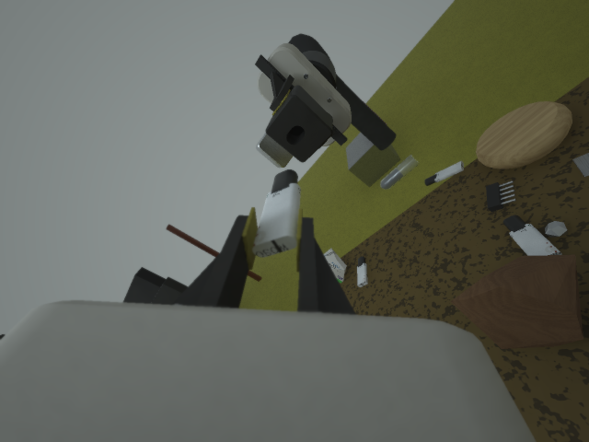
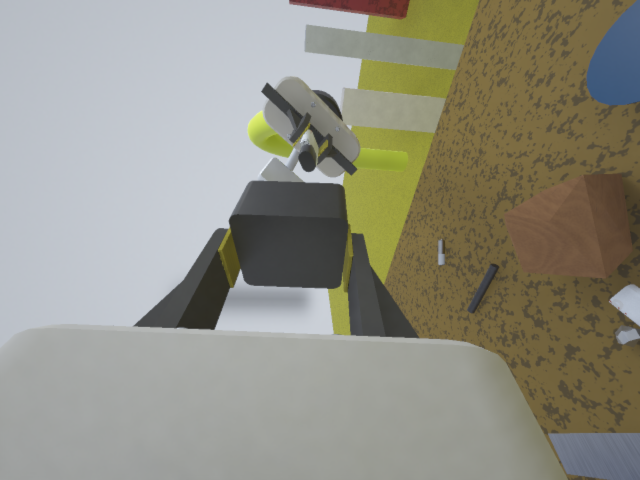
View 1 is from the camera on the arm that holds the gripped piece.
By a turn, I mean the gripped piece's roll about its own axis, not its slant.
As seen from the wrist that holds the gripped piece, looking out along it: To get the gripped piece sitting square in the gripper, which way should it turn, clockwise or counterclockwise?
Clockwise
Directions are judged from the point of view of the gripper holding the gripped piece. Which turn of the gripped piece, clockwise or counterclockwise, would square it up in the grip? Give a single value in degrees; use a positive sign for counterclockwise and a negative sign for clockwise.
-25.9
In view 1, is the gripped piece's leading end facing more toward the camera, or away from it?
Away
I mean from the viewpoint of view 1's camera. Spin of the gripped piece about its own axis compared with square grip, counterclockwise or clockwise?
Counterclockwise
